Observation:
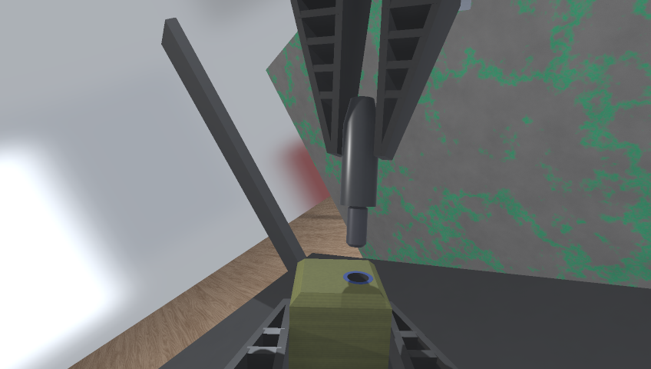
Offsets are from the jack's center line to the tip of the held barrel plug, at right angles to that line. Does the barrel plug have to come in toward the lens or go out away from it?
in

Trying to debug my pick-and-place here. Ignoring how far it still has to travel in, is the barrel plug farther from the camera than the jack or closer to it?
Farther

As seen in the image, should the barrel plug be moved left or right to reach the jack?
Right

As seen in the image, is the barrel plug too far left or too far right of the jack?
Too far left

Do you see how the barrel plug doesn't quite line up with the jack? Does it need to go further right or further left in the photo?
It needs to go further right.

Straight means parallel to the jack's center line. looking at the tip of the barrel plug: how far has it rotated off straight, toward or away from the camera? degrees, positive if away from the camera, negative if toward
-9°

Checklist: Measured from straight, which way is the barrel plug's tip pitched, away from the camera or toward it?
The tip is pitched 9° toward the camera.
